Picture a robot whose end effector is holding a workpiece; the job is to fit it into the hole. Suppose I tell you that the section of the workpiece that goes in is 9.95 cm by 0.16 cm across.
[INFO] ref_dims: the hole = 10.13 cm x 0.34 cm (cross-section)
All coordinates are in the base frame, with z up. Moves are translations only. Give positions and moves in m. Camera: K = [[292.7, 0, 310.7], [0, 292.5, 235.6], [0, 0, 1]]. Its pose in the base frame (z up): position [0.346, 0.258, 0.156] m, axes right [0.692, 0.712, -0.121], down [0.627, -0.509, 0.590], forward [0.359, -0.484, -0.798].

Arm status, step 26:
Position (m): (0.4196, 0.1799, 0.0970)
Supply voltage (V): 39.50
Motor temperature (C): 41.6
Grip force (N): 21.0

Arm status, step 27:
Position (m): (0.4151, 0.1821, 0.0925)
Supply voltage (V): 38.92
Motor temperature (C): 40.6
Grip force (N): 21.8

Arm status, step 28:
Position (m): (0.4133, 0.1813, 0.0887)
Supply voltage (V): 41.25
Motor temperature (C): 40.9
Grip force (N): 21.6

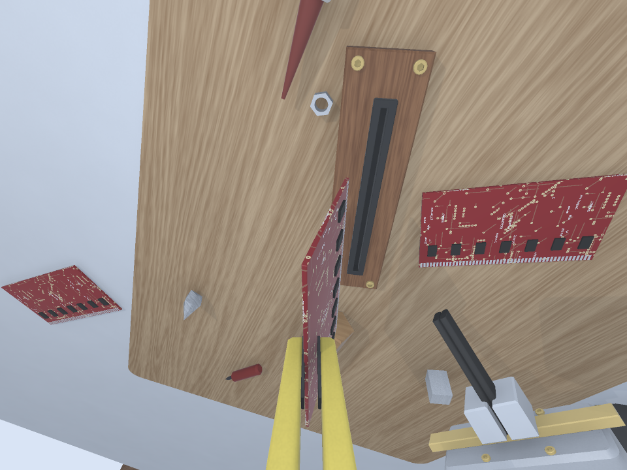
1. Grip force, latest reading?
21.6 N
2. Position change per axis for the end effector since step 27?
(-0.0018, -0.0008, -0.0038)
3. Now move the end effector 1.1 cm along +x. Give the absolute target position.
(0.4243, 0.1813, 0.0887)
